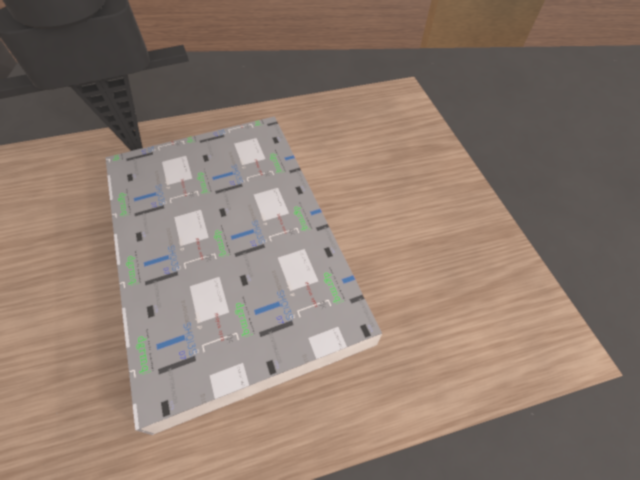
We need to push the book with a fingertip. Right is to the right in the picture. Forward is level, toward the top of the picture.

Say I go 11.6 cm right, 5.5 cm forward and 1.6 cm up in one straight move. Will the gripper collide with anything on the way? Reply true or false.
false
